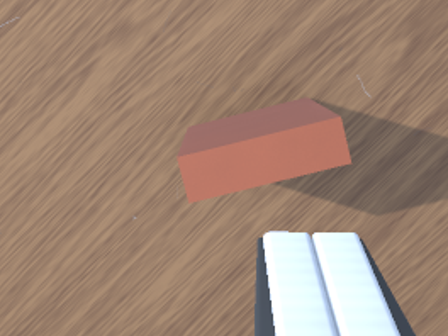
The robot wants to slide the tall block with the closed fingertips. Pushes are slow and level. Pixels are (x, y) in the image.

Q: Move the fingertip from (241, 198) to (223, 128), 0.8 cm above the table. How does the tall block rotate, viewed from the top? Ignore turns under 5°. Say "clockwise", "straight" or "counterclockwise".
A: clockwise
